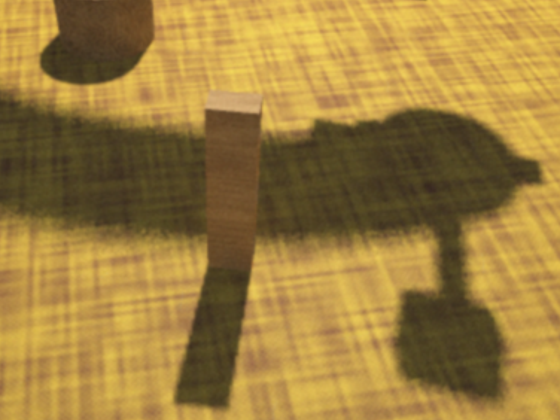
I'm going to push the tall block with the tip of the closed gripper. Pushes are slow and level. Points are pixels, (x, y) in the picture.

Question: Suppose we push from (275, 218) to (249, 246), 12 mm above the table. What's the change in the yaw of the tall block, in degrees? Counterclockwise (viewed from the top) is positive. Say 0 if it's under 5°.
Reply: -55
